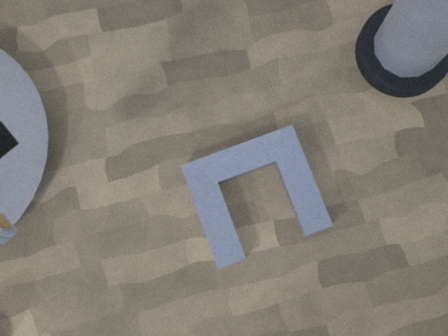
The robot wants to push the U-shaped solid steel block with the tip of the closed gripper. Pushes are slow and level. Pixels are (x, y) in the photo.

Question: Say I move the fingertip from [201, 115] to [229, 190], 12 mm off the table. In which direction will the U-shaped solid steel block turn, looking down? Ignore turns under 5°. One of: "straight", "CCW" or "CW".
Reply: CCW

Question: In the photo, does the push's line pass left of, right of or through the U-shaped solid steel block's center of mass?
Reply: Left of it

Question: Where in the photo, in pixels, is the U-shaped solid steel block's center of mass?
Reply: [252, 188]

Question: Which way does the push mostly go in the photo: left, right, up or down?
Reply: down
